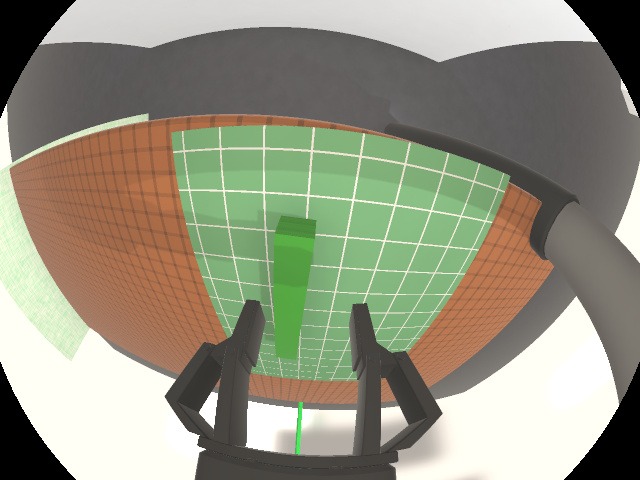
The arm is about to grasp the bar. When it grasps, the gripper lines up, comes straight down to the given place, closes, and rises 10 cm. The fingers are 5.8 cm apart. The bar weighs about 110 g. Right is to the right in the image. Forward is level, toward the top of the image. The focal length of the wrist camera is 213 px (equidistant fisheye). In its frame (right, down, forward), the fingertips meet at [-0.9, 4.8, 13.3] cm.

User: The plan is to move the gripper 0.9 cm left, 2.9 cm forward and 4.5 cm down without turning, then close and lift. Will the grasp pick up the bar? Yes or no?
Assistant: Yes

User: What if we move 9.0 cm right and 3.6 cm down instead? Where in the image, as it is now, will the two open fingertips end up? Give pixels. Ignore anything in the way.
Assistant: [386, 275] and [447, 273]

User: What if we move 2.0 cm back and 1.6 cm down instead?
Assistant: [271, 311] and [346, 313]

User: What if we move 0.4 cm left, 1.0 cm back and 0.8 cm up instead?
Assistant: [257, 329] and [343, 333]
